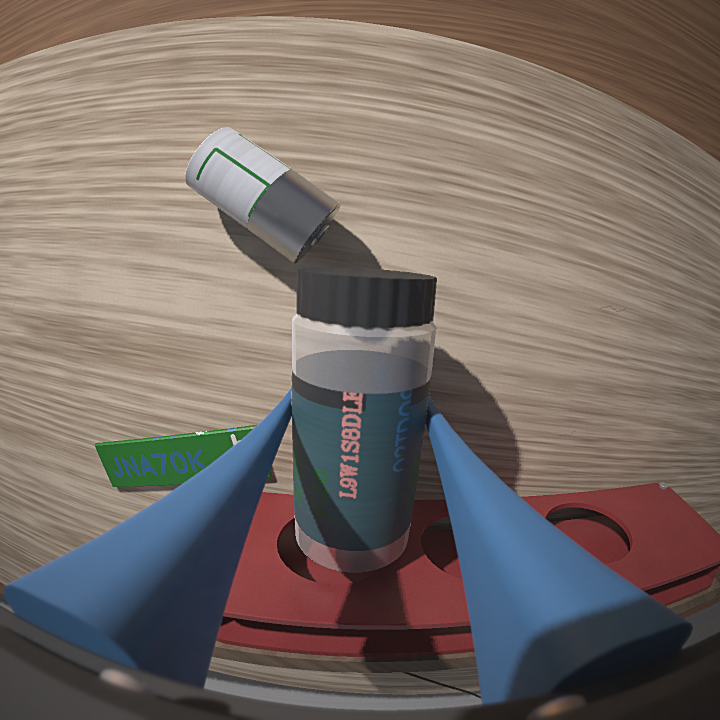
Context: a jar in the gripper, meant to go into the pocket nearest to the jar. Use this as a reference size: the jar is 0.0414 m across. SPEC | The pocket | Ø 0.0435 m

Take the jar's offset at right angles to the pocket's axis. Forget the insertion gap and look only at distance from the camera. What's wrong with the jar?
Too close to the camera.
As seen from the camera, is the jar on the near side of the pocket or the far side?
near
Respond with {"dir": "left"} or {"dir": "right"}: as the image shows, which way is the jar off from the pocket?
{"dir": "right"}
